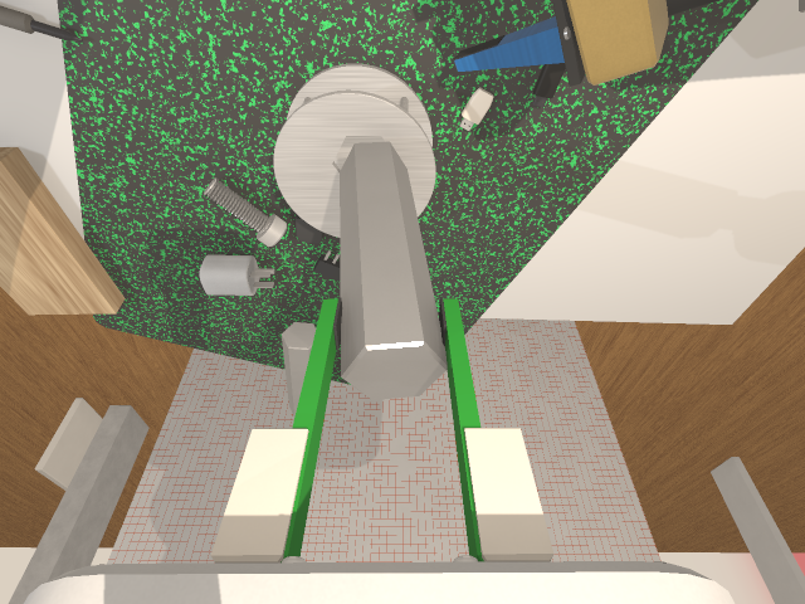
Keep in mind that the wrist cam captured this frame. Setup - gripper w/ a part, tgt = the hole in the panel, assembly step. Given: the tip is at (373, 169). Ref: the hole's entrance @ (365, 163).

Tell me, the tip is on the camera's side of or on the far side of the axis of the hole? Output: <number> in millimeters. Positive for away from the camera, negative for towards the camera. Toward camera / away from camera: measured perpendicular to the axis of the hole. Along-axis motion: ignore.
-5

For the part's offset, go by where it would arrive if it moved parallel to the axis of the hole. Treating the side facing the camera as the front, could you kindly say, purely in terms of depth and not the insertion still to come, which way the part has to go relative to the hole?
Toward the back

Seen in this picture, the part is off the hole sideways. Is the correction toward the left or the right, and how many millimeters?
Toward the left, 5 mm

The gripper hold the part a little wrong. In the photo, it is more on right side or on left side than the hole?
Right side
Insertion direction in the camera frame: [0.00, -0.74, 0.68]
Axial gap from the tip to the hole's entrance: 14 mm
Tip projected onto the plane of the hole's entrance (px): (374, 157)
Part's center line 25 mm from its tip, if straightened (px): (371, 192)
